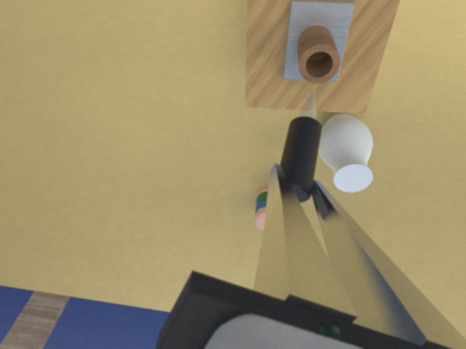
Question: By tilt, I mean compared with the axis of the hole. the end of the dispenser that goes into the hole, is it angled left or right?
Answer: right
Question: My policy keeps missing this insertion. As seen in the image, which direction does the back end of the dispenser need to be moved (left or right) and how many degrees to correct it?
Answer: Right, 14 degrees
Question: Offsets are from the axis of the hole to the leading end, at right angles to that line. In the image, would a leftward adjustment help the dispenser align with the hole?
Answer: No
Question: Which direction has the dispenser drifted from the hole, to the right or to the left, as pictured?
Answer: It has drifted to the left.
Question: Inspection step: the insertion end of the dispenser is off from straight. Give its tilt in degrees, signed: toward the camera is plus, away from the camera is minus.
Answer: 14°
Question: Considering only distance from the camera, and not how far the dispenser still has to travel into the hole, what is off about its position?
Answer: It is too far from the camera
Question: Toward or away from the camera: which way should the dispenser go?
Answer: Toward the camera
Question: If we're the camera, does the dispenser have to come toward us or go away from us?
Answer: toward us
